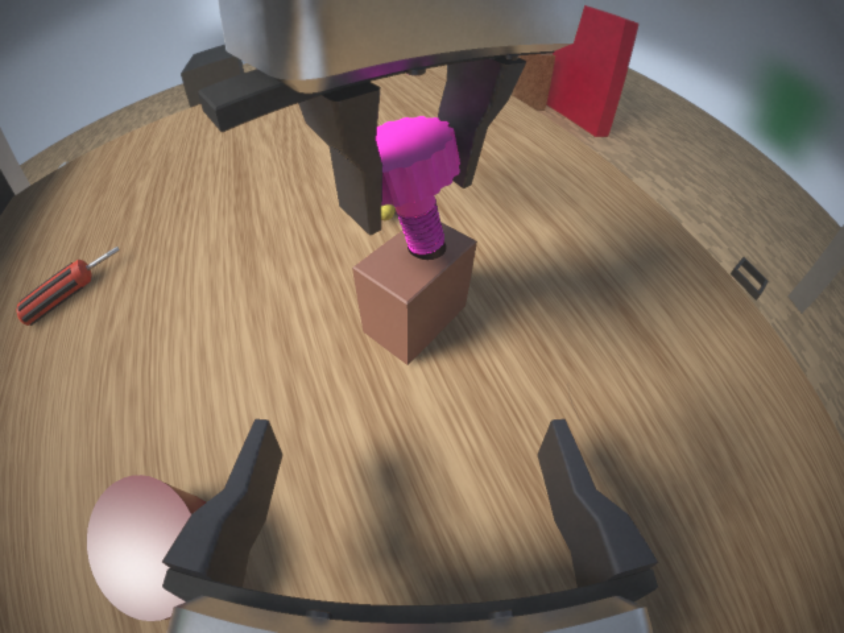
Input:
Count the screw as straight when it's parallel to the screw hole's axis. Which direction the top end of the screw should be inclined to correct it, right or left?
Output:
It should be inclined to the right.
